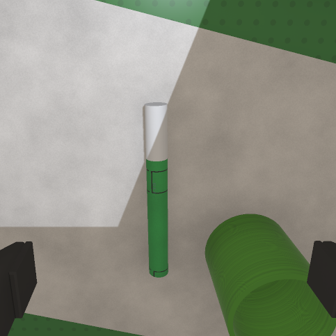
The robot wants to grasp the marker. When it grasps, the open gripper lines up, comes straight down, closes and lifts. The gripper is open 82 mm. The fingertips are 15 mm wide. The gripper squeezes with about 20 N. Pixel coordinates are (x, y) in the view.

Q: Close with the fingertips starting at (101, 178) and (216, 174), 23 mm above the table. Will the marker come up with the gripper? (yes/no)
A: no
